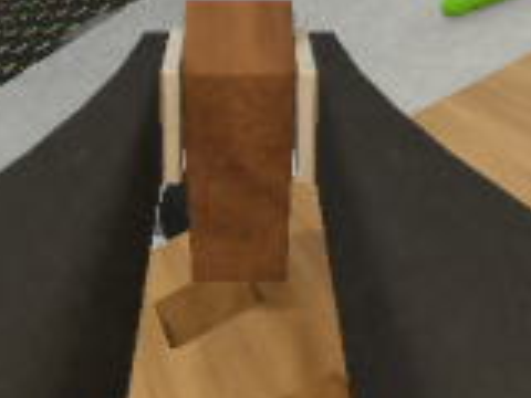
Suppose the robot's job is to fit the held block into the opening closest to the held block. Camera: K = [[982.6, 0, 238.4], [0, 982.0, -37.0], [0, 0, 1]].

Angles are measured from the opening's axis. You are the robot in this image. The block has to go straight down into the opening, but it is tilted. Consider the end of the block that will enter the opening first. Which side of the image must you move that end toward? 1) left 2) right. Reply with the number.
2
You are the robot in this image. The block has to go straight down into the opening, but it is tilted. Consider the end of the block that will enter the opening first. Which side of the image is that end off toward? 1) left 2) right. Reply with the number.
1
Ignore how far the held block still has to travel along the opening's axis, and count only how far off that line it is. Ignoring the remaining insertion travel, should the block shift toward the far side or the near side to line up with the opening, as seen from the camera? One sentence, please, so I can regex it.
It should shift toward the near side.
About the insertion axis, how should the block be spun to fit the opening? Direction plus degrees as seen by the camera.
CCW 20.8°
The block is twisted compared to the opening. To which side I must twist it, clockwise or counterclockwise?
Counterclockwise
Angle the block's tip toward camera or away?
toward
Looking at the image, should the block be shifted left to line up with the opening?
Yes
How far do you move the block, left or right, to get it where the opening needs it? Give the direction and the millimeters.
8.1 mm left
